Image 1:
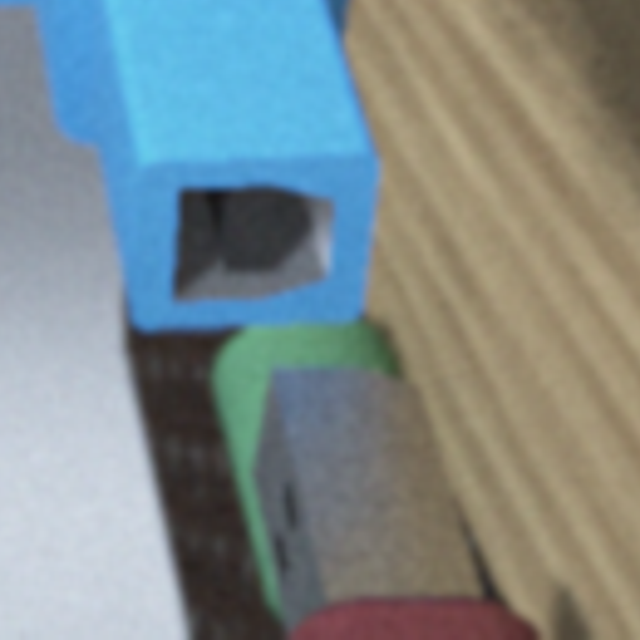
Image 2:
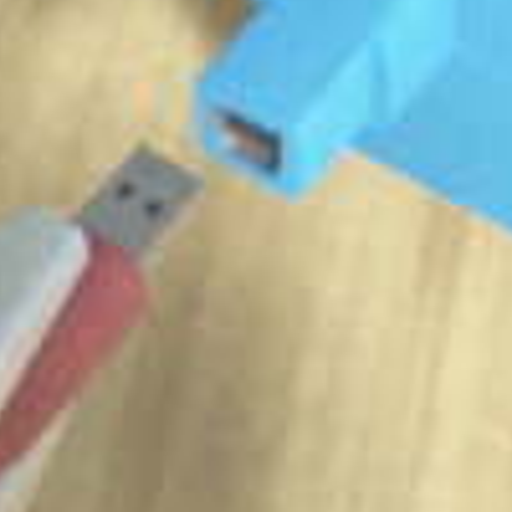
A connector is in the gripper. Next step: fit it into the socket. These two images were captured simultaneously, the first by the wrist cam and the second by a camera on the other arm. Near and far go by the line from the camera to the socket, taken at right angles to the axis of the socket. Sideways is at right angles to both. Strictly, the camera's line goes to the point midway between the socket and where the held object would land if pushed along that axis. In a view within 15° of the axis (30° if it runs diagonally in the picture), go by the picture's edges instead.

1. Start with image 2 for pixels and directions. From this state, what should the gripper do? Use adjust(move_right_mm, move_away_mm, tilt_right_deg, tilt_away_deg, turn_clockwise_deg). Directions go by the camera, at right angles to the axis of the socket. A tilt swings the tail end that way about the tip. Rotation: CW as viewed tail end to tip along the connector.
adjust(2.8, -4.5, 0, 0, -3)
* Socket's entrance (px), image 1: [253, 243]
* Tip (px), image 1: [334, 417]
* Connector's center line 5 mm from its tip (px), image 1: [361, 517]
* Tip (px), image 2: [174, 182]
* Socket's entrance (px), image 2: [247, 141]
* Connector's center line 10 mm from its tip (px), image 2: [113, 251]
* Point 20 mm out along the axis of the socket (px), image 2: [126, 281]
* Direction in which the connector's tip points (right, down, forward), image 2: [0.56, -0.62, 0.54]
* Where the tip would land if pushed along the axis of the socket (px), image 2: [212, 140]
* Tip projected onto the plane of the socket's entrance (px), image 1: [303, 300]
